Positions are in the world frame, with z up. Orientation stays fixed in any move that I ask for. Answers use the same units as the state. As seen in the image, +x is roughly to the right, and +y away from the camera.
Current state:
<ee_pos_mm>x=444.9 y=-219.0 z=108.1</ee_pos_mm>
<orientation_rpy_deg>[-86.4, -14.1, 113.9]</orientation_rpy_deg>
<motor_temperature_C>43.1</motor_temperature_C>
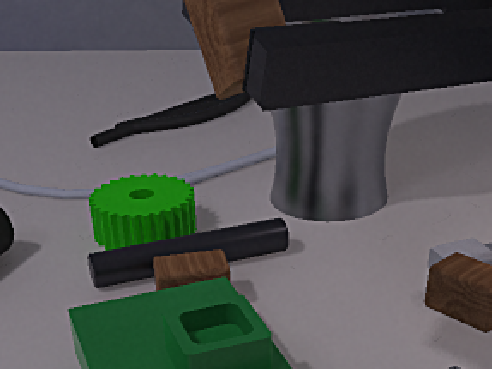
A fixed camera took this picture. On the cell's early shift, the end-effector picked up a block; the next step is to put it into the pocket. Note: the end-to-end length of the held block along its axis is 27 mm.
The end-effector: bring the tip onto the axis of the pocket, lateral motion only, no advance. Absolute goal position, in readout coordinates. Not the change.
x=431.9 y=-223.8 z=108.1
